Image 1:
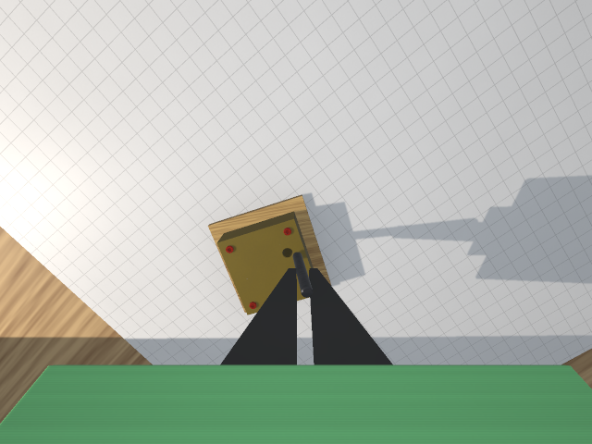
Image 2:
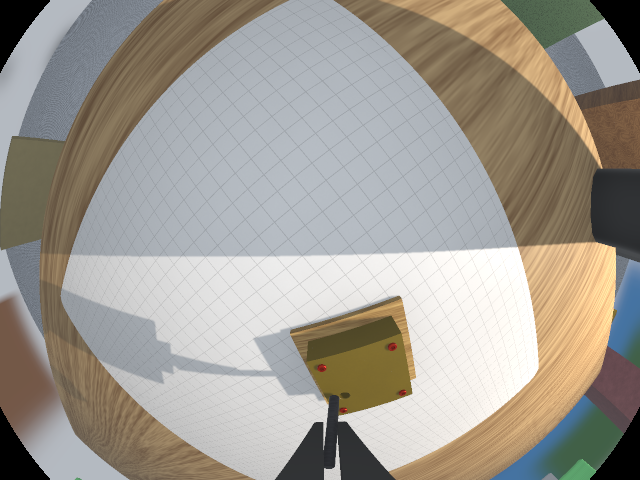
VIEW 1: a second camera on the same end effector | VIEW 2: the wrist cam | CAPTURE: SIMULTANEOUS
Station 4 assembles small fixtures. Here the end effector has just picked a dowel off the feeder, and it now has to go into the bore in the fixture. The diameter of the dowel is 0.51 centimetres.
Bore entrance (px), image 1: [287, 252]
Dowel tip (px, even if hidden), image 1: [297, 255]
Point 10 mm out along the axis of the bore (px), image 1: [287, 260]
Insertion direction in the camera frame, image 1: [0.00, -0.29, 0.96]
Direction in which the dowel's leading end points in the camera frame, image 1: [-0.10, -0.28, 0.96]
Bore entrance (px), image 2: [344, 395]
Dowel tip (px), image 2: [334, 397]
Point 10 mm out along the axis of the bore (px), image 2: [346, 410]
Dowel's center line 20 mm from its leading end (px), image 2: [331, 428]
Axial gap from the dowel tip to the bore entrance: 1.4 mm
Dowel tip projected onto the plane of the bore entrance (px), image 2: [334, 395]
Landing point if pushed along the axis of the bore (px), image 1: [297, 254]
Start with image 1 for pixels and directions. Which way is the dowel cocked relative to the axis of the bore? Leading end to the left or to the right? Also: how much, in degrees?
6° left
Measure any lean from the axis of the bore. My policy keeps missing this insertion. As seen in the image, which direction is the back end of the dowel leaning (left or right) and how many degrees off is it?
Right, 6 degrees
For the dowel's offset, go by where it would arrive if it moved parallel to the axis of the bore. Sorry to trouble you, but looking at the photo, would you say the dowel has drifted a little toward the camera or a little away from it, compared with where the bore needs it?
away
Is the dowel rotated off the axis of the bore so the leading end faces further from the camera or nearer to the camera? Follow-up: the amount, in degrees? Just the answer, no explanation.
0°
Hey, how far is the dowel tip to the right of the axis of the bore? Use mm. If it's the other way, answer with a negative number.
5.3
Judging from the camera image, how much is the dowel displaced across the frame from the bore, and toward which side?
5.3 mm toward the right
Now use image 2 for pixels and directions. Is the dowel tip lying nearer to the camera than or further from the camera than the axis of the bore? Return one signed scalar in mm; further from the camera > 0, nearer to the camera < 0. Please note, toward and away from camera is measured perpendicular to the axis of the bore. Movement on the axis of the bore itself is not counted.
-1.5
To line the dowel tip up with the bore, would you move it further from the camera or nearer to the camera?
Further
